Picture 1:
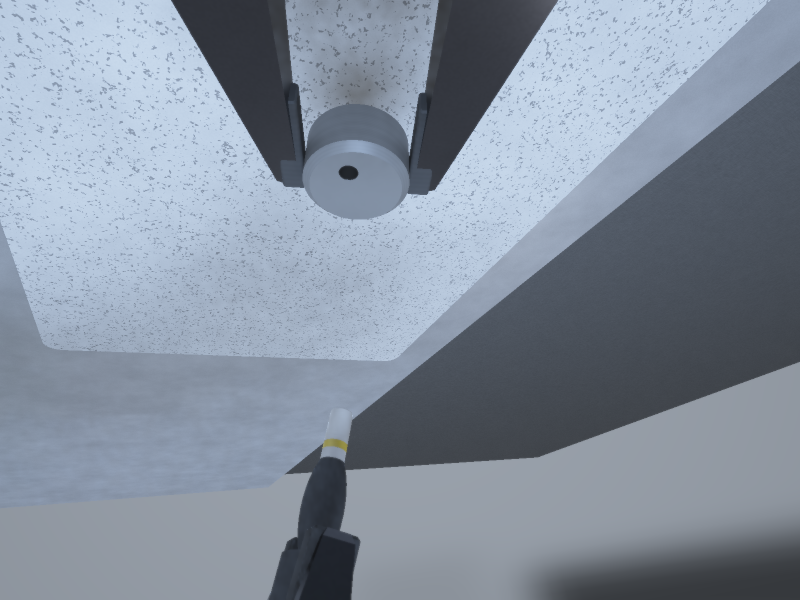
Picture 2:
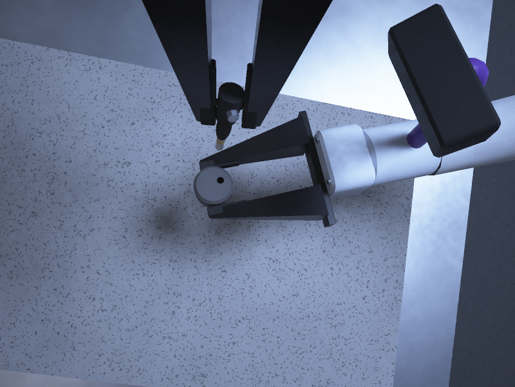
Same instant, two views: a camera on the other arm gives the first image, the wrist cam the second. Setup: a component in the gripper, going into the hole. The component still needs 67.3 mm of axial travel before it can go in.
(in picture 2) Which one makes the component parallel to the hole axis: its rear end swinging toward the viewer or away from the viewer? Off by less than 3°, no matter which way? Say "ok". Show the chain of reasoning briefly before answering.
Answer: If it were straight, the component would be seen about 24° from end-on
It's seen about 33° from end-on
Its rear end leans 33 - 24 = 9° away from the viewer, so its leading end points toward the viewer
So: toward
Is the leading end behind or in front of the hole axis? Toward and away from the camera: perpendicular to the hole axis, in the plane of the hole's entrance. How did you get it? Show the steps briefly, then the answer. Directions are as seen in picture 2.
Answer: Picture 2: leading end at (219, 147), hole at (220, 180)
Picture 1: leading end at (341, 413), hole at (348, 173)
Let g be the gap along the axis, d the offset away from picture 2's camera, and s the offset to the right in picture 2
s ≈ -0.2 mm
In picture 2 it looks 18.3 mm out along the axis: 0.3 g + 0.95 d = 18.3
In picture 1 it looks 46.6 mm out along the axis: 0.69 g - 0.07 d - 0.72 s = 46.6
Solving: g = 67.1 mm, d = -1.9 mm
So: in front
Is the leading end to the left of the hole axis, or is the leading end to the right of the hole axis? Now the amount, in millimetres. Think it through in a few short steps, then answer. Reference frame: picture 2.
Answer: Leading end at (219, 147), hole at (220, 180)
Gap along the axis ≈ 67.3 mm
Pushed straight in, it lands at (220, 182)
Its miss has a component of 0.3 px to the left
Scale that way ≈ 1.31 px/mm
Offset = 0.3 / 1.31 = 0.2 mm
So: left, 0.2 mm
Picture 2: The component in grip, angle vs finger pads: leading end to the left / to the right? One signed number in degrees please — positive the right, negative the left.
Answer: -7
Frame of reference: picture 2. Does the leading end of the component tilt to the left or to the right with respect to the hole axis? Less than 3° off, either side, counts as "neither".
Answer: left
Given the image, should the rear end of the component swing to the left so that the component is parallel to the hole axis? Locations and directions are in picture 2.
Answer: yes
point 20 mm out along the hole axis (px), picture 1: (344, 229)
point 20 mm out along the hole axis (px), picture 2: (220, 171)
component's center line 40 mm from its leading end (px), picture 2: (230, 97)
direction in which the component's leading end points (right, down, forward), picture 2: [-0.22, 0.39, 0.89]
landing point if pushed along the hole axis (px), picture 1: (355, 174)
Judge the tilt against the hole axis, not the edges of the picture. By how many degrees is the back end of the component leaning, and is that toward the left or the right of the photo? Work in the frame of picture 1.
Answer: 7°, toward the left.
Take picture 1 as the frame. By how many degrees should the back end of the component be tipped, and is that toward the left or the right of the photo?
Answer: 7°, toward the right.
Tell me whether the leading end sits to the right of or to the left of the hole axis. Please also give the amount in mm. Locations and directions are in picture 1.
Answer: right, 2.0 mm
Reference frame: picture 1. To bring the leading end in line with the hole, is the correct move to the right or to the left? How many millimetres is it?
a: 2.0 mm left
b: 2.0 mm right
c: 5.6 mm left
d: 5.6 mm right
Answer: a
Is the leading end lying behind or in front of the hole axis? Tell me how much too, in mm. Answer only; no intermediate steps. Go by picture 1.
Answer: behind, 0.4 mm
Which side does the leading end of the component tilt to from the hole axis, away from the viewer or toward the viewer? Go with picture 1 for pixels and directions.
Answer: away
